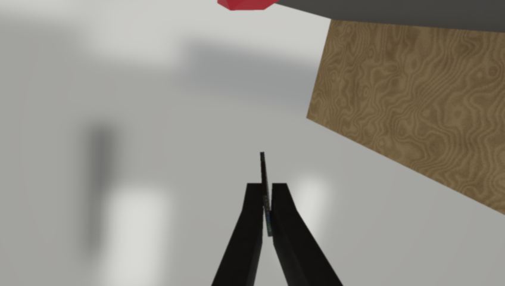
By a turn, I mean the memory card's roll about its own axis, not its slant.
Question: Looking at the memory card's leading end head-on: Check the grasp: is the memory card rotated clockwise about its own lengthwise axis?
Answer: Yes
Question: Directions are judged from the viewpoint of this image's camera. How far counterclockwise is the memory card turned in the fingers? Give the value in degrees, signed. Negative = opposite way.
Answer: 8
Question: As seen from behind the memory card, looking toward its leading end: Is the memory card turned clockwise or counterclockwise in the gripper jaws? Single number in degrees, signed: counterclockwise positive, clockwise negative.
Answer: 8
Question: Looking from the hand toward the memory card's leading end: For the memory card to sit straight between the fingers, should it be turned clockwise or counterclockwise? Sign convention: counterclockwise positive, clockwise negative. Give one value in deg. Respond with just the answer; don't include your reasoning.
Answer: -8
